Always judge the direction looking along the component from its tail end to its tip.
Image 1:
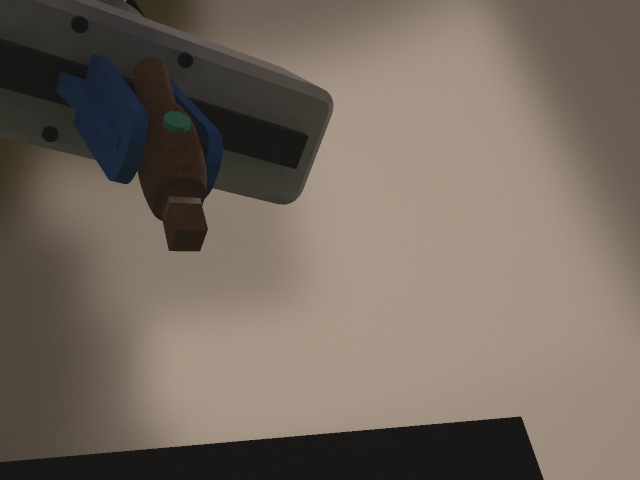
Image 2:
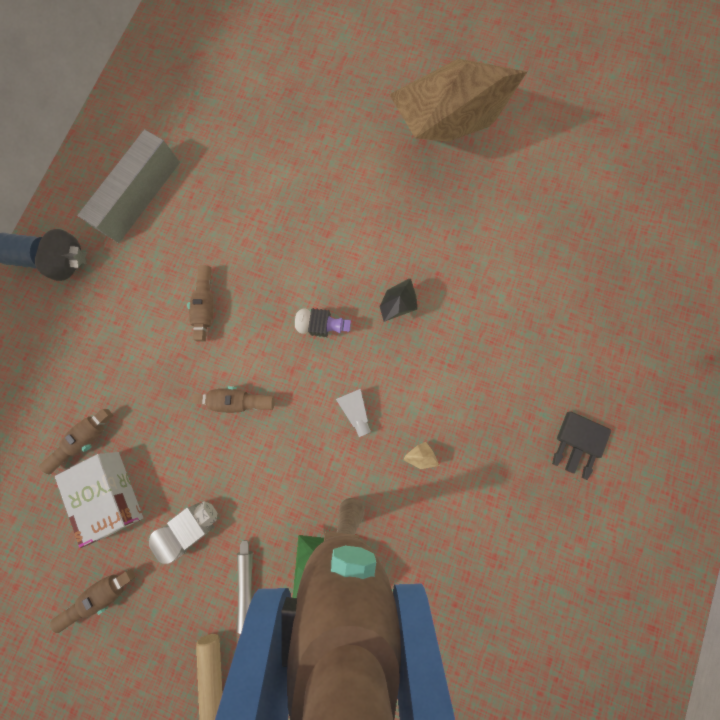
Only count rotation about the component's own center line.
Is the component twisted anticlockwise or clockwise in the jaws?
Clockwise
